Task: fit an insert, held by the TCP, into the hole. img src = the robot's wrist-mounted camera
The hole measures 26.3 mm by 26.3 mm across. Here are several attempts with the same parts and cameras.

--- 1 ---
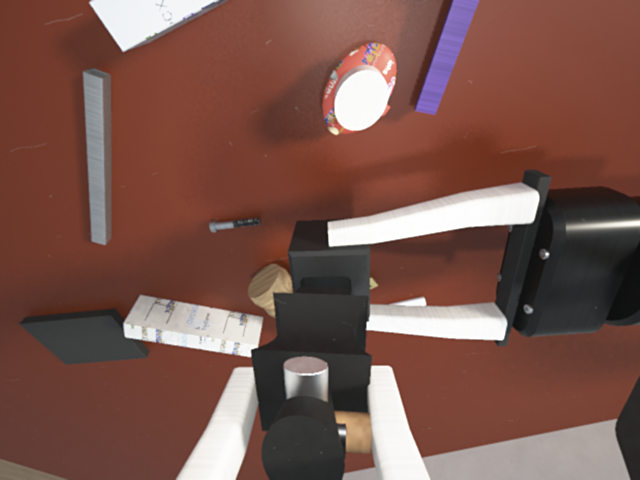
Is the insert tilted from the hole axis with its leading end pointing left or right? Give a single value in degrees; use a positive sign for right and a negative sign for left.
3

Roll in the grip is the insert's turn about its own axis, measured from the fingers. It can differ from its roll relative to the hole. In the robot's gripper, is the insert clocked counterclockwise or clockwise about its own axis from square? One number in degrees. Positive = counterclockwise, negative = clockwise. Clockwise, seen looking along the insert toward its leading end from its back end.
-2

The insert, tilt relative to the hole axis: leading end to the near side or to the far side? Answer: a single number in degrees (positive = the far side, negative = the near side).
2

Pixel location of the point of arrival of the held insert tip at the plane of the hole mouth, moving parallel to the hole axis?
(325, 289)

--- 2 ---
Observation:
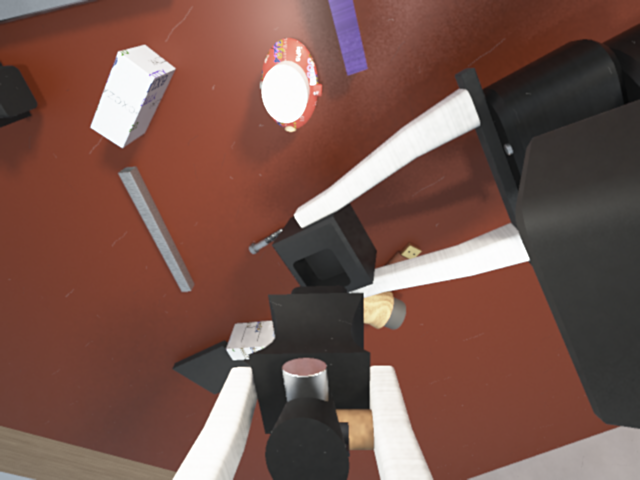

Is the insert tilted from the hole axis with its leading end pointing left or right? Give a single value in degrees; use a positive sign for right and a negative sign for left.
-8

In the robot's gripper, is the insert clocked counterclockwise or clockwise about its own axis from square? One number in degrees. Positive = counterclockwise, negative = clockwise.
0

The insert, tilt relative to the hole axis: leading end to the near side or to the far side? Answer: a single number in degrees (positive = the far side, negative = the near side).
5

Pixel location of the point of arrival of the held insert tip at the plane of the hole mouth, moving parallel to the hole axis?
(332, 270)

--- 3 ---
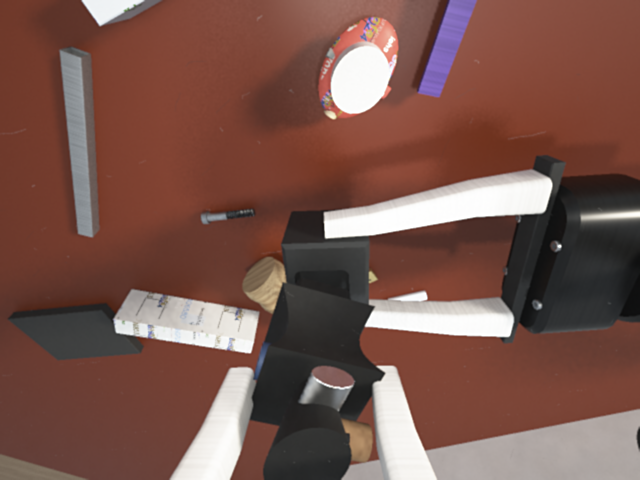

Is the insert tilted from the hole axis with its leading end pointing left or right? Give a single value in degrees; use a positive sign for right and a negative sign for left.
-1

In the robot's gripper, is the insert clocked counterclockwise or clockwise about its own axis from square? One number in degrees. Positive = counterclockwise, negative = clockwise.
-21

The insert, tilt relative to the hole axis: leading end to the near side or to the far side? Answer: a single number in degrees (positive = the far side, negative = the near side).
-1

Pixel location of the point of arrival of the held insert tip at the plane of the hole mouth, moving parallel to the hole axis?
(318, 292)

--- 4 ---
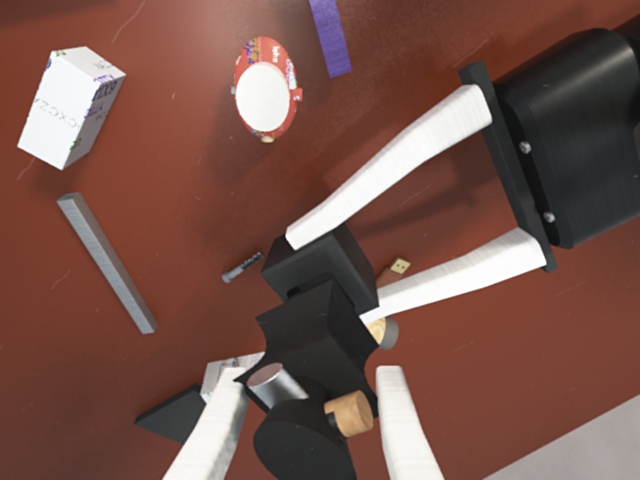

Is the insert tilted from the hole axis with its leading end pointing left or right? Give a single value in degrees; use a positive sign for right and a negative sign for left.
0

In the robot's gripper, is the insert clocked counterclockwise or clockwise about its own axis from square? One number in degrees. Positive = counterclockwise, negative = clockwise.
28

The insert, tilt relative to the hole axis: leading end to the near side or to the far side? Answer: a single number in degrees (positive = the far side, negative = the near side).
0

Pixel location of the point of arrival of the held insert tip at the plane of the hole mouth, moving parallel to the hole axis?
(320, 300)

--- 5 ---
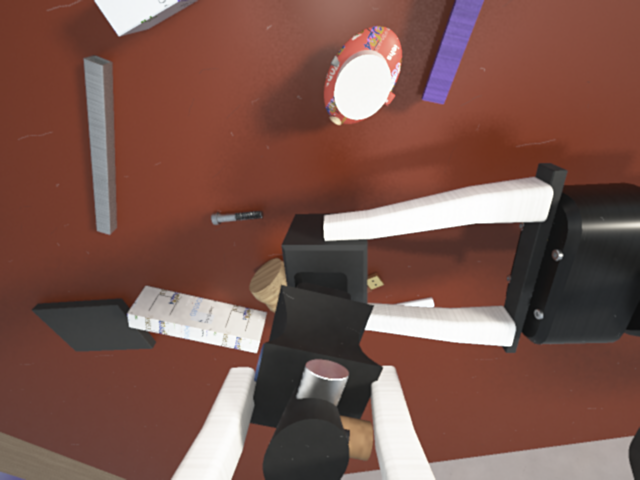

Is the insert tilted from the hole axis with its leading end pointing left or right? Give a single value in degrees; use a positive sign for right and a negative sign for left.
-3

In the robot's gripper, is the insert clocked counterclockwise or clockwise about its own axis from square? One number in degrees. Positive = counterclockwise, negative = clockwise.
-17

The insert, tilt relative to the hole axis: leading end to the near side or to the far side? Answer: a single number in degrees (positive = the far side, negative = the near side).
2

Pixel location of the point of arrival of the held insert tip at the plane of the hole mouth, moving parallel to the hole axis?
(321, 294)

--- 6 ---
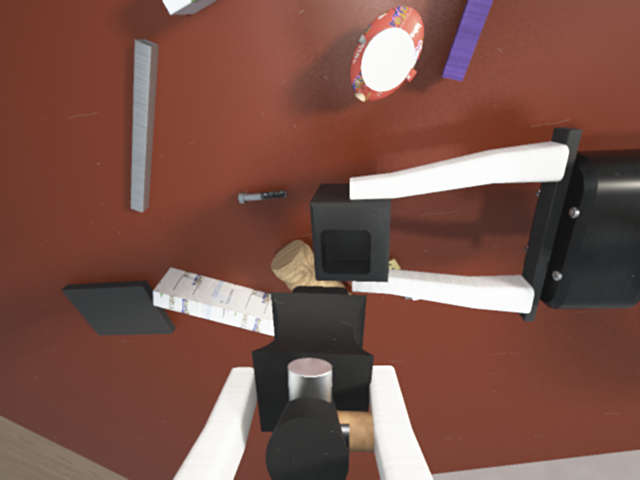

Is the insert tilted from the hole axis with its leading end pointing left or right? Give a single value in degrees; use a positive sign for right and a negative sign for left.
-6

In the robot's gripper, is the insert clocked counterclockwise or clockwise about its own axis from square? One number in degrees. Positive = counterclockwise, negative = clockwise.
-4

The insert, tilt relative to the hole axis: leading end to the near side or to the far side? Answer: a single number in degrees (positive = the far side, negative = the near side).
-1

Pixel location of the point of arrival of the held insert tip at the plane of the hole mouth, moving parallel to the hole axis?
(328, 277)
